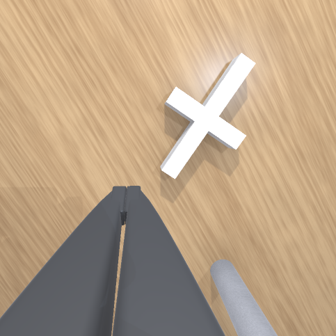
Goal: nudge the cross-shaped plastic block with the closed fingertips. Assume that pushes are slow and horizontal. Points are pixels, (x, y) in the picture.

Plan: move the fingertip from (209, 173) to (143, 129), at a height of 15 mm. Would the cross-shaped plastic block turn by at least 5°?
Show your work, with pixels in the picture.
In the picture, it goes mostly left.
The center of mass is at (203, 119).
The push's line passes below the center of mass.
Pushing left, below the center of mass, turns it clockwise.
Answer: Yes.
